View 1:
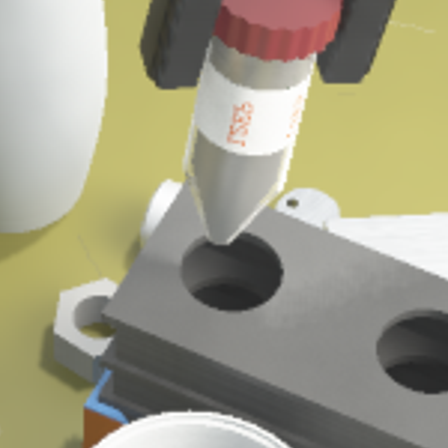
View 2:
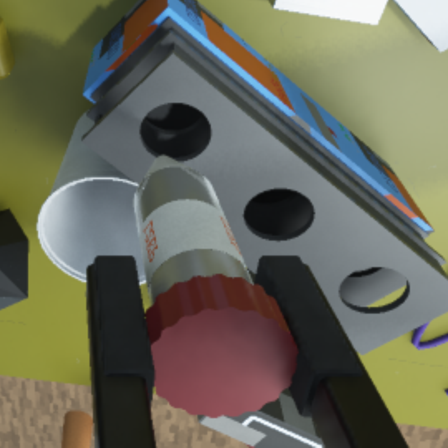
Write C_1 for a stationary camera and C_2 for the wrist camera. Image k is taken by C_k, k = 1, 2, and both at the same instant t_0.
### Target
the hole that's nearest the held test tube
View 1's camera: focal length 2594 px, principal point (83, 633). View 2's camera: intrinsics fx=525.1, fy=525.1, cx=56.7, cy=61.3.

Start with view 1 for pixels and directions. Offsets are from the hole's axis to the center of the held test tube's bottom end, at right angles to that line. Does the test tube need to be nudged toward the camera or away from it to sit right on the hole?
Away from it
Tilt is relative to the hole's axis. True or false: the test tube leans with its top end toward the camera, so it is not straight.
False
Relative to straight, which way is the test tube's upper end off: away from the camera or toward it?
Its upper end is off away from the camera.
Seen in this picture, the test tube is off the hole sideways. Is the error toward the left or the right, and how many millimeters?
Toward the left, 4 mm
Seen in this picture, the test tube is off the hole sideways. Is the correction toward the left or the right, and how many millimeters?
Toward the right, 4 mm
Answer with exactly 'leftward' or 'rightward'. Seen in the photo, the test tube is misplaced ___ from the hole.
leftward
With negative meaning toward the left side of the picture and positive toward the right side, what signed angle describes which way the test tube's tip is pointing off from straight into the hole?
-5°
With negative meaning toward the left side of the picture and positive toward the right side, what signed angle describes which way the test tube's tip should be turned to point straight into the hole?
+5°
